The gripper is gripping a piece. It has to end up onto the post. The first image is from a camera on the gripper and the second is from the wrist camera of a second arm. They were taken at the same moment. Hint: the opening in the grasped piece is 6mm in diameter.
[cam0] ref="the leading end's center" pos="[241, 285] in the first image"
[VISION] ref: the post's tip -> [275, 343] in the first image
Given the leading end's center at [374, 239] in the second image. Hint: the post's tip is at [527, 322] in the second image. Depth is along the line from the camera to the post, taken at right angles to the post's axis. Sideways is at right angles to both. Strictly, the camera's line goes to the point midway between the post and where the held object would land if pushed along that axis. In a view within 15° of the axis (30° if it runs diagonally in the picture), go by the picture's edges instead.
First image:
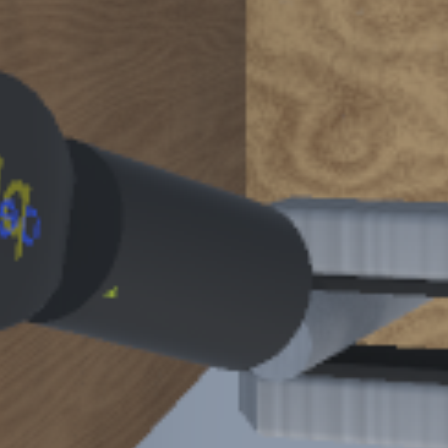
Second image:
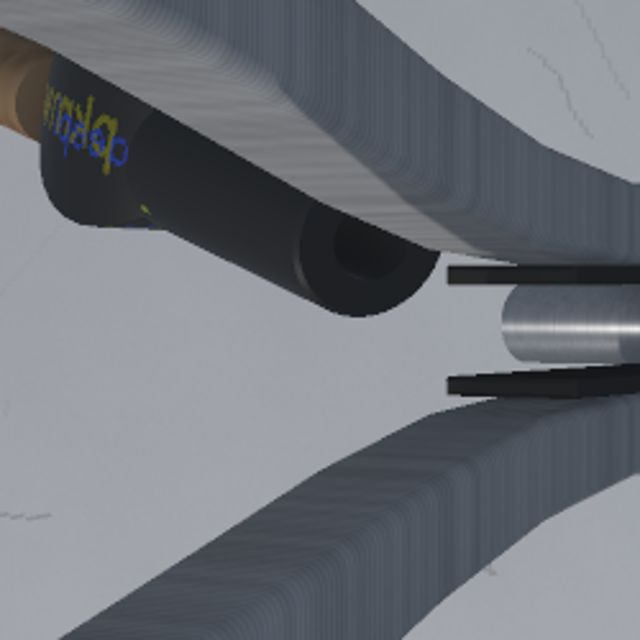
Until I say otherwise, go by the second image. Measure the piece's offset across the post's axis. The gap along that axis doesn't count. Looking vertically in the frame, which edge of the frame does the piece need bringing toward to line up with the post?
The bottom edge

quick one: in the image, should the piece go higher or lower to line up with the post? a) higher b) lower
b

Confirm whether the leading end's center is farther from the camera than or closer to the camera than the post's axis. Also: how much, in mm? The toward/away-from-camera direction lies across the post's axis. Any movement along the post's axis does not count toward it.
1.3 mm closer

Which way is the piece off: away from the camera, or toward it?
toward

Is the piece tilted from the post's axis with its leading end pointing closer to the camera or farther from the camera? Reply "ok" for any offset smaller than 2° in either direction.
closer

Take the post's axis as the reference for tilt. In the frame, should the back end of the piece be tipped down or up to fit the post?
down

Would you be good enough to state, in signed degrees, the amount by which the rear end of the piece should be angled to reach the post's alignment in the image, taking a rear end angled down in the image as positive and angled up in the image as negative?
+15°
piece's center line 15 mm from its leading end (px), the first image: [116, 249]
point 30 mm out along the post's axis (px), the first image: [130, 416]
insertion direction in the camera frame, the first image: [0.36, 0.01, 0.93]
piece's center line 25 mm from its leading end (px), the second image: [188, 156]
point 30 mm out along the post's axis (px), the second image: [186, 319]
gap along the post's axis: 11.8 mm
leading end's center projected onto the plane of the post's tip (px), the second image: [515, 238]
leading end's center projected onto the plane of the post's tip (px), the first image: [291, 264]

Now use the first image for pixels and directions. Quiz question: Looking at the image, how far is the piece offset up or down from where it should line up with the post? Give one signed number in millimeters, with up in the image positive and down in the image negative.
+4.6 mm

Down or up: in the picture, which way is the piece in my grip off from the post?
up
